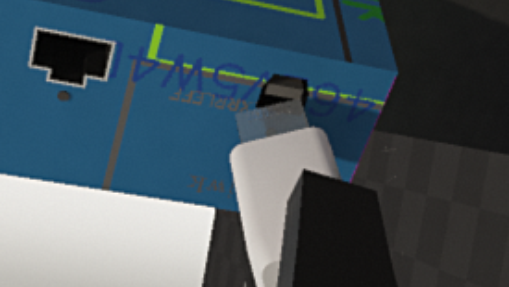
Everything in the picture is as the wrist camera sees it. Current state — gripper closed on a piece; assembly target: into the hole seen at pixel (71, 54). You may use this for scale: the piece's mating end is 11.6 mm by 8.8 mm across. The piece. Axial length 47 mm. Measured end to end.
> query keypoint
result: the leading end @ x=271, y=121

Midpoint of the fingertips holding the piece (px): x=301, y=243
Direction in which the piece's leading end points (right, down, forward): [-0.15, -0.54, 0.83]
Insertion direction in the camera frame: [-0.10, -0.68, 0.73]
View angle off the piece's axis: 29°
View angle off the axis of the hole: 35°
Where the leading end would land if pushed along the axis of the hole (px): x=269, y=111
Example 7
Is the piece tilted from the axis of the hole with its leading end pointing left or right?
Left
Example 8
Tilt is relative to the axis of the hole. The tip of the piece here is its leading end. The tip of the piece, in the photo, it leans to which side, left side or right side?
left
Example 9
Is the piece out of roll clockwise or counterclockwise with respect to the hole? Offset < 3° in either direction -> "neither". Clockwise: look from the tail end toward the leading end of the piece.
Counterclockwise
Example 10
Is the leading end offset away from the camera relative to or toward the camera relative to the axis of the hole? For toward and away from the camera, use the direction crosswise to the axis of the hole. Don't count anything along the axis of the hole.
Away
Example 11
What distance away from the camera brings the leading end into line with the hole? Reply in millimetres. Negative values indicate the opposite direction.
-12
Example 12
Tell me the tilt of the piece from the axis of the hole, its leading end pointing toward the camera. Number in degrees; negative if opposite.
-10
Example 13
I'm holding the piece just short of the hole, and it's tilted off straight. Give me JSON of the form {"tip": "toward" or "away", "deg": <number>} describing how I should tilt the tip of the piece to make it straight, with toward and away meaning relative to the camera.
{"tip": "toward", "deg": 10}
